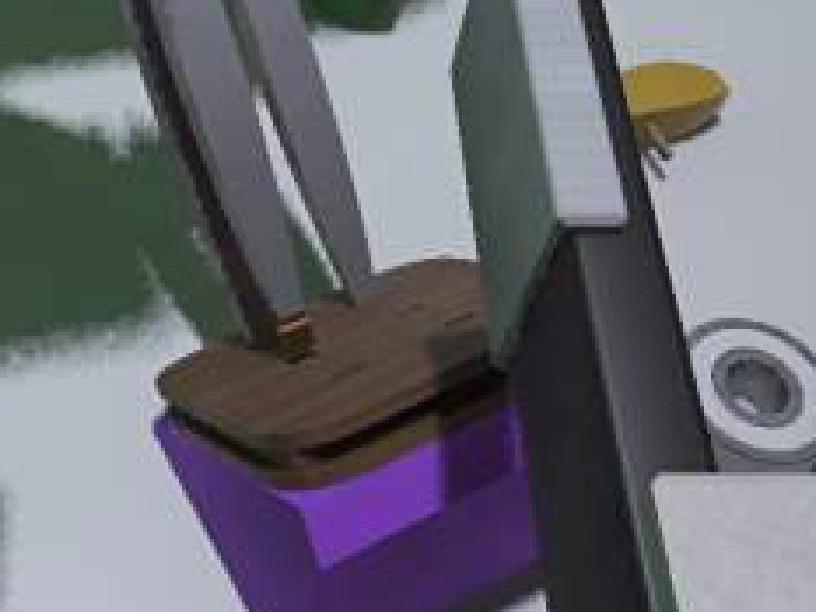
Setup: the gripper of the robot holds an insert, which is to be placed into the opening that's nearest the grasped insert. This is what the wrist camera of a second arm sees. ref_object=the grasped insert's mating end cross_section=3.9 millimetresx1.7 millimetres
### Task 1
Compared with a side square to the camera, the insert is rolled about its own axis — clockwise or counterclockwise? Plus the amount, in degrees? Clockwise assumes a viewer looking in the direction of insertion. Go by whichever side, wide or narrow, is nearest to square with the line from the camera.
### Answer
Can't tell exactly from this view: probably between 0 degrees and 54 degrees counterclockwise. A closer look or another angle would help.

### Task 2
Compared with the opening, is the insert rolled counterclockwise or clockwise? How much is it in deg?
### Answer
Hard to tell from this view: probably between 34 degrees clockwise and 20 degrees counterclockwise. I'd look again from closer, or from another side.
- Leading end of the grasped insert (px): x=300, y=349
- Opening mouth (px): x=303, y=357
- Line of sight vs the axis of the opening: 75 degrees
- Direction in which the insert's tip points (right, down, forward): [0.31, 0.95, 0.04]
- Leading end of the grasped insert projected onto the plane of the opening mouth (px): x=303, y=357
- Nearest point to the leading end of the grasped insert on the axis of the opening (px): x=300, y=349
